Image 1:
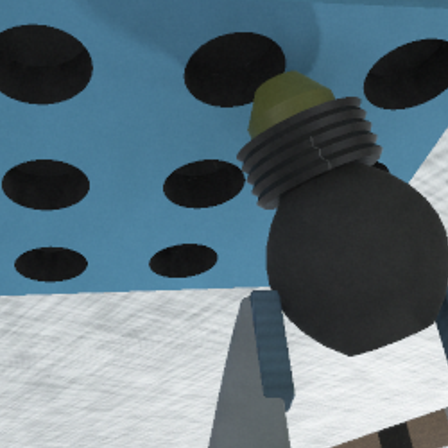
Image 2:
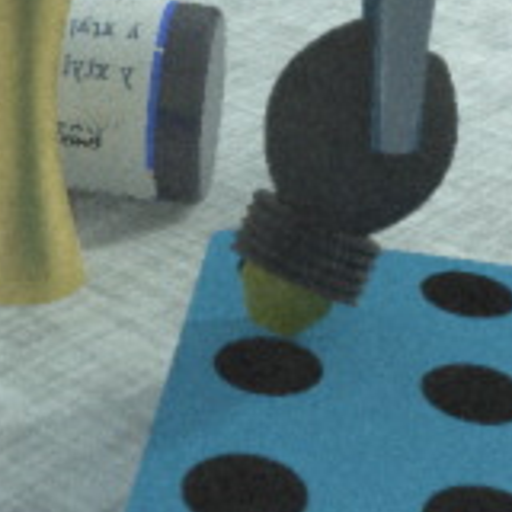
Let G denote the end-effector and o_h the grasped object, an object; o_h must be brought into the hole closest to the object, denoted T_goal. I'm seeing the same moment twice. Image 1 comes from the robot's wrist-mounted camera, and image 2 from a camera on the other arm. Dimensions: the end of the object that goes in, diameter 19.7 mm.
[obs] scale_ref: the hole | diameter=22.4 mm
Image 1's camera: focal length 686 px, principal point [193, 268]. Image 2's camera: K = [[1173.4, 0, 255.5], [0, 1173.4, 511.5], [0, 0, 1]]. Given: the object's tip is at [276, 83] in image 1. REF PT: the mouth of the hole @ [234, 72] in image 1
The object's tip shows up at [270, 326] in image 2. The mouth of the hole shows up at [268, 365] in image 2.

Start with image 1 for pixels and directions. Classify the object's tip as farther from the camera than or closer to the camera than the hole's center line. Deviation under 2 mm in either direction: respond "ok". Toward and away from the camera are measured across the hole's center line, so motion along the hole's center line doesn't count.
farther

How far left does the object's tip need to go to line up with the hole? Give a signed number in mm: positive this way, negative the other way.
+8.4

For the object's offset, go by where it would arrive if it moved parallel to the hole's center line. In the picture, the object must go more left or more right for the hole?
More left

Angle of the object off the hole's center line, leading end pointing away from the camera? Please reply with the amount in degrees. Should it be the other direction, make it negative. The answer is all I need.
-24

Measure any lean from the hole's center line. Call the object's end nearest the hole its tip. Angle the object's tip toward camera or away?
away

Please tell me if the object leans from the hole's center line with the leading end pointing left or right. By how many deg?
left, 11°

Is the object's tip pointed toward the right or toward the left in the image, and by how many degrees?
Toward the left, 11°

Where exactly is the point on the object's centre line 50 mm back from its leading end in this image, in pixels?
[371, 296]

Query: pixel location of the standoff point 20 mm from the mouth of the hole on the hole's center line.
[248, 144]

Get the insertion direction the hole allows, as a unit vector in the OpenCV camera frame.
[-0.11, -0.87, 0.47]

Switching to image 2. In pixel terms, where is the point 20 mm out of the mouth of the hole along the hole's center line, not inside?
[278, 275]

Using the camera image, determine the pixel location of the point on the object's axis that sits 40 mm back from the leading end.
[356, 139]

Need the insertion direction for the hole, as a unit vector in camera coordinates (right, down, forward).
[-0.09, 0.78, 0.63]

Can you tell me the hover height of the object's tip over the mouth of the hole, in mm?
3.9 mm

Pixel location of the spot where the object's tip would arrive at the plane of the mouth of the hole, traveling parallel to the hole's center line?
[268, 343]

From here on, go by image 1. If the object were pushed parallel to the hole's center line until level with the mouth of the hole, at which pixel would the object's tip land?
[273, 70]

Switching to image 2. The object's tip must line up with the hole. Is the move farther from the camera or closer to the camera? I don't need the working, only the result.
closer

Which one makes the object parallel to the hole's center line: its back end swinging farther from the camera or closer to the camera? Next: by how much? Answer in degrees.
closer, 20°

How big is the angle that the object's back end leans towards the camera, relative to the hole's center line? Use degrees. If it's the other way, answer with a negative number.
-20
